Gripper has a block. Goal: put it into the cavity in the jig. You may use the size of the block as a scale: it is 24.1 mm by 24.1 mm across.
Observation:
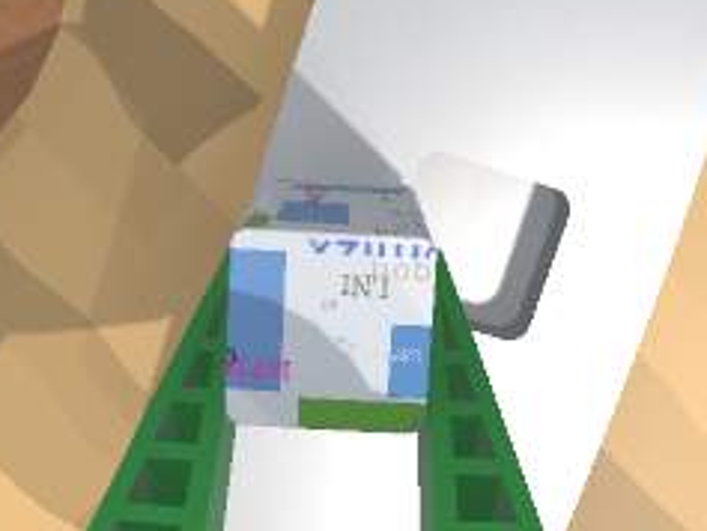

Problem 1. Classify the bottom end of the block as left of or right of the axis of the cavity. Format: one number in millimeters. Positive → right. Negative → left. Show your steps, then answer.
Leading end at (339, 254), cavity at (475, 248)
Gap along the axis ≈ 3.3 mm
Pushed straight in, it lands at (338, 250)
Its miss has a component of 137.0 px left
Scale that way ≈ 5.94 px/mm
Offset = 137.0 / 5.94 = 23.1 mm
Answer: -23.1
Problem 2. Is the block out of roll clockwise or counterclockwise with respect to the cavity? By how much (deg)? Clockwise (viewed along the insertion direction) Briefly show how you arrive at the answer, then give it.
Across its leading end, its midline runs from (265, 250) to (412, 258)
Matched to the cavity, that would run from (269, 231) to (408, 276)
So it's rolled about 15° counterclockwise
Answer: 15 deg counterclockwise
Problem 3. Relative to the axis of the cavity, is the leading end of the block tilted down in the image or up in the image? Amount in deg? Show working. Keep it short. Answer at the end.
Leading end at (339, 254)
50 mm back along its center line: (329, 328)
If it were straight, that would be at (354, 334)
The difference has a component of 6.2 px up in the image
At about 8.03 px/mm, that's 6.2 / 8.03 = 0.8 mm
Its back end leans asin(0.8 / 50) = 1° that way, so its leading end points down in the image
Answer: 1 deg down
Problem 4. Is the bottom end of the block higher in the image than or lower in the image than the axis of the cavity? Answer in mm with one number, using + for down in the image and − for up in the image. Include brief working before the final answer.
Leading end at (339, 254), cavity at (475, 248)
Gap along the axis ≈ 3.3 mm
Pushed straight in, it lands at (338, 250)
Its miss has a component of 1.0 px down in the image
Scale that way ≈ 5.86 px/mm
Offset = 1.0 / 5.86 = 0.2 mm
Answer: 0.2
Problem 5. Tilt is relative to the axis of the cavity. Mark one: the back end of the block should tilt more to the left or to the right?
right
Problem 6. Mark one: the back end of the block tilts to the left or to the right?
left
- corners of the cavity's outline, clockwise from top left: (424, 145), (576, 195), (523, 346), (371, 300)
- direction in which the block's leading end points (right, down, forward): [0.02, -0.10, 0.99]
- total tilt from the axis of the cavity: 4 deg
